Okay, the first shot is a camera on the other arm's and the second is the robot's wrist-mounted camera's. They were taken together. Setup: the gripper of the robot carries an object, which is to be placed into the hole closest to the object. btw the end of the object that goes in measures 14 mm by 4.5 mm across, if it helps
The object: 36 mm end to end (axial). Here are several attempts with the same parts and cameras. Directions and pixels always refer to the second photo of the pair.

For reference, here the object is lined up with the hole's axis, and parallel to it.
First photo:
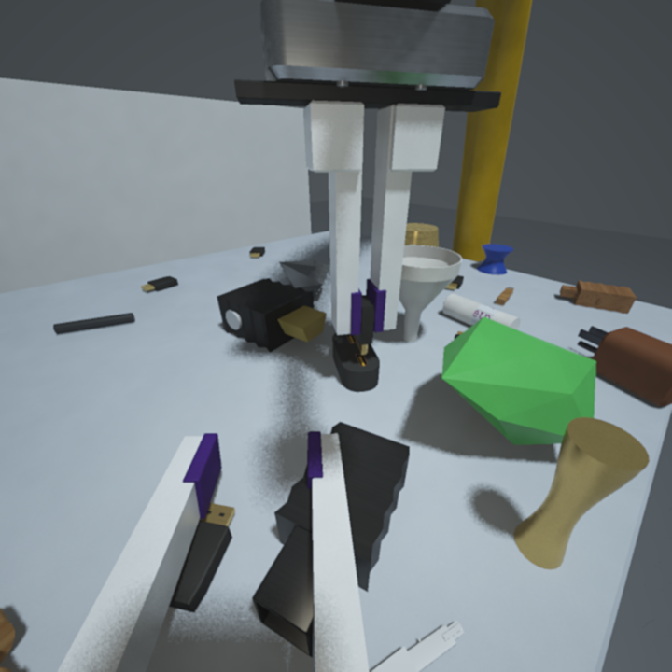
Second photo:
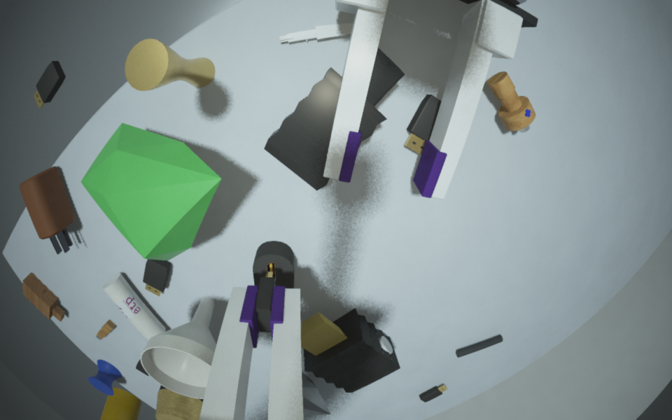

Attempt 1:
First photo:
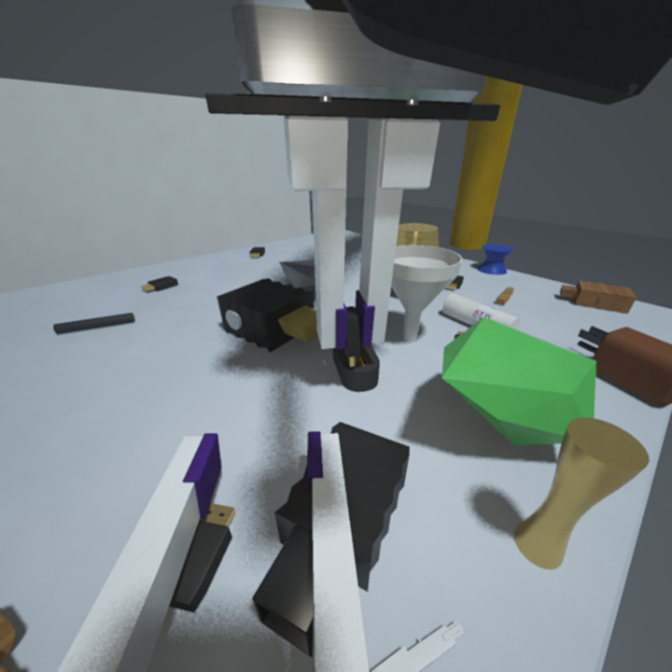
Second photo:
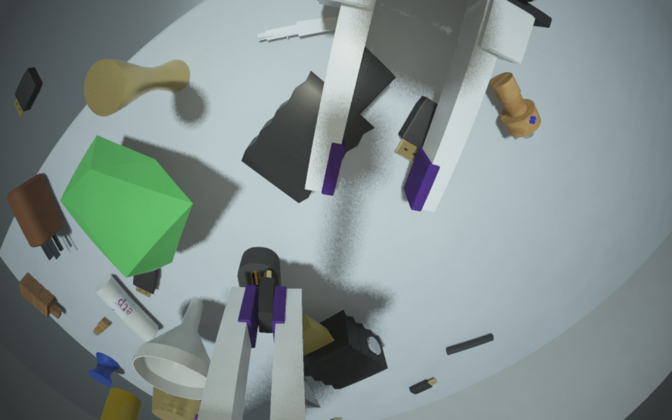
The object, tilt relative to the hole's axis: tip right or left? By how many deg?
3.3° left

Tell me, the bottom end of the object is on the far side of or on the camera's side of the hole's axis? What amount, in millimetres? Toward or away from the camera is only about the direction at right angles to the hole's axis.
6.4 mm to the camera's side
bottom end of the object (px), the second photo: (267, 278)
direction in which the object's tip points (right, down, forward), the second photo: [-0.16, -0.48, 0.87]

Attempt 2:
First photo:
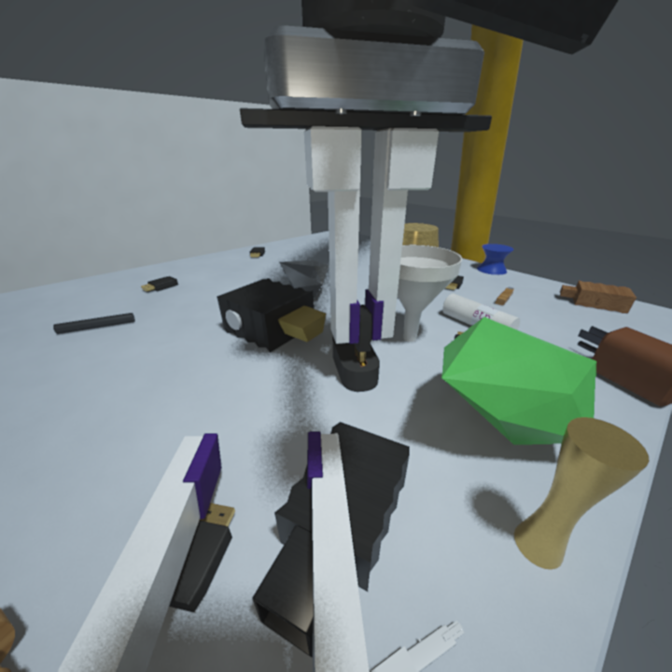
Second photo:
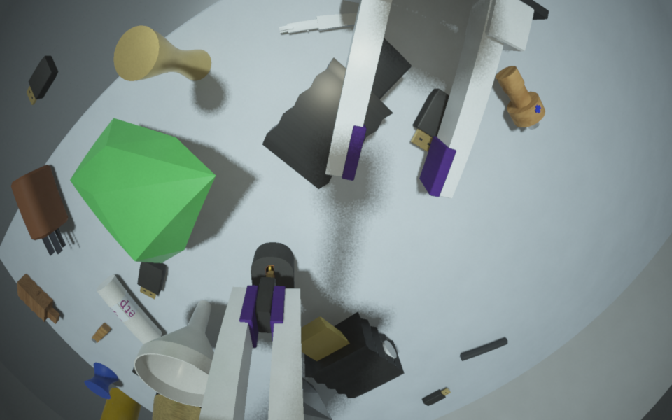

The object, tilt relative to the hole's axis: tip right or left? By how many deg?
0.6° right

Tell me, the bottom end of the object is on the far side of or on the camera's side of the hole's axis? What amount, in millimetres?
2.5 mm to the far side
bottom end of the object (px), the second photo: (270, 278)
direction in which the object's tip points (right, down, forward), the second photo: [-0.08, -0.46, 0.88]

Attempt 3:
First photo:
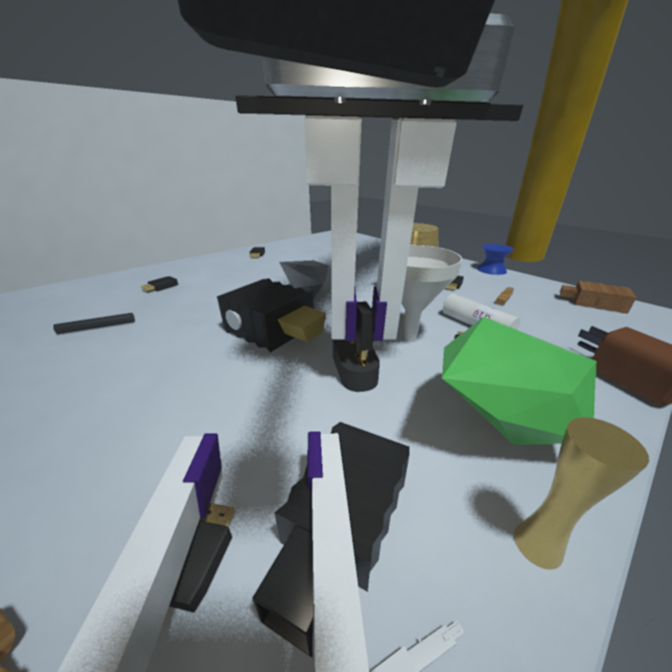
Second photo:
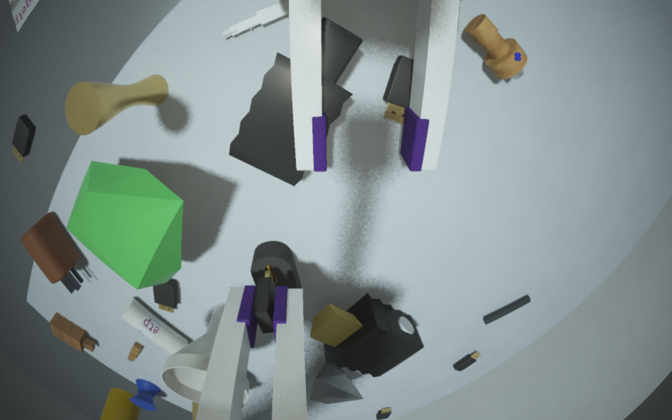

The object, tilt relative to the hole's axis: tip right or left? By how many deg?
0.6° right

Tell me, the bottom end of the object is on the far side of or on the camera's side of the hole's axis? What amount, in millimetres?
0.1 mm to the camera's side
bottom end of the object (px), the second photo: (269, 278)
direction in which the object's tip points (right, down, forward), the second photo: [-0.11, -0.47, 0.88]

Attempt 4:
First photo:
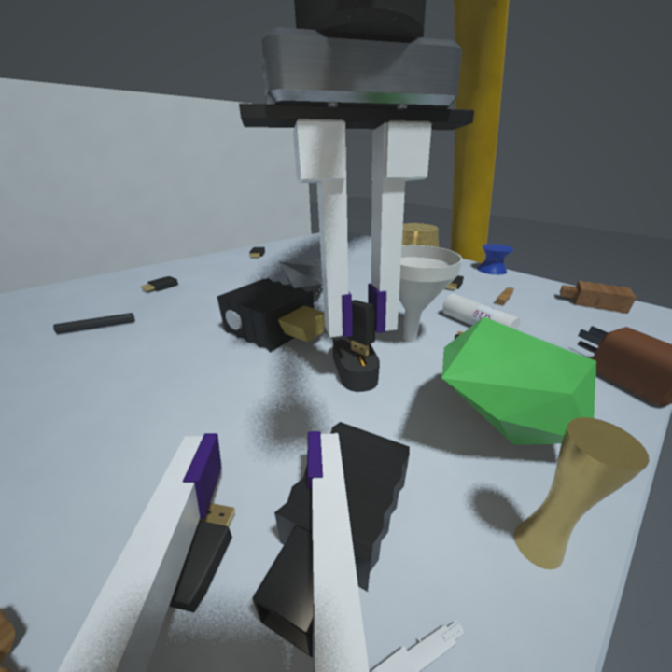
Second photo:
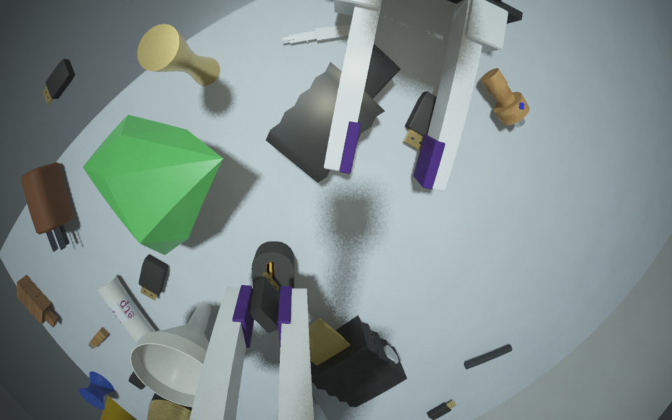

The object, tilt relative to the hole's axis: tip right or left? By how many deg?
1.6° left

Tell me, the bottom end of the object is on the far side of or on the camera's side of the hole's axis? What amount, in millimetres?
4.3 mm to the far side
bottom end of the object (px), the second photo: (269, 280)
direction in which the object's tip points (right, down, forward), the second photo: [-0.11, -0.40, 0.91]
